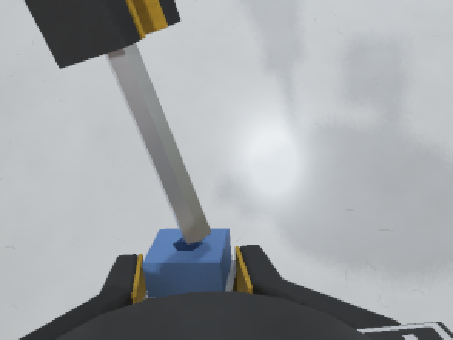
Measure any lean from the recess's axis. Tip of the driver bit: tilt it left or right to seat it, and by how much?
Left by 15°
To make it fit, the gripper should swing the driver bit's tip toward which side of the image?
Left
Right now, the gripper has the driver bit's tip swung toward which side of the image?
Right
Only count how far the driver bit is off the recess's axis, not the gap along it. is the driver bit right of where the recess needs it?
yes
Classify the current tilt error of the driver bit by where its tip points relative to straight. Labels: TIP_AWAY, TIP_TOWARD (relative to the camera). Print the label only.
TIP_TOWARD
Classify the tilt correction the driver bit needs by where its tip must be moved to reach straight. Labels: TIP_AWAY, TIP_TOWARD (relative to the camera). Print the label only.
TIP_AWAY
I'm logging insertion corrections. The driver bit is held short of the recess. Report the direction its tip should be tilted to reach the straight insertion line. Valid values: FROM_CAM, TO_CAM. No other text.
FROM_CAM
